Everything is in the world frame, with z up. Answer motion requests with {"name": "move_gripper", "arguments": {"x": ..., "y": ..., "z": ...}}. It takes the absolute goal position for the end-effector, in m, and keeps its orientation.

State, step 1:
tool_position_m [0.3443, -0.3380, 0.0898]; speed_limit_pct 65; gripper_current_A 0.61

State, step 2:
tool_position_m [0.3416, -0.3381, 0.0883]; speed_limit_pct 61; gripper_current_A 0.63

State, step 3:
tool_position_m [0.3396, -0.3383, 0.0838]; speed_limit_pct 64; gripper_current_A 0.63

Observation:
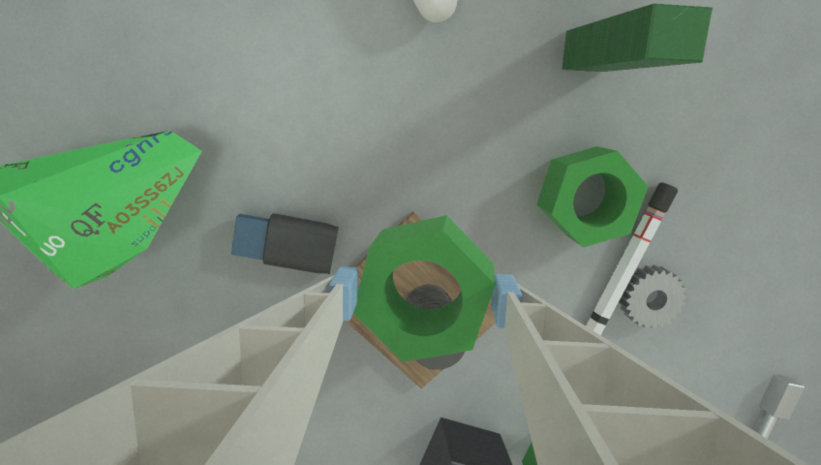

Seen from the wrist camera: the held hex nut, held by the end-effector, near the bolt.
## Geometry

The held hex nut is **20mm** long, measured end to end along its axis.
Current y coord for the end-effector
-0.3383
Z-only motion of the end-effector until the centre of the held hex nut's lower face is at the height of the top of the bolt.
{"name": "move_gripper", "arguments": {"x": 0.3396, "y": -0.3383, "z": 0.0597}}
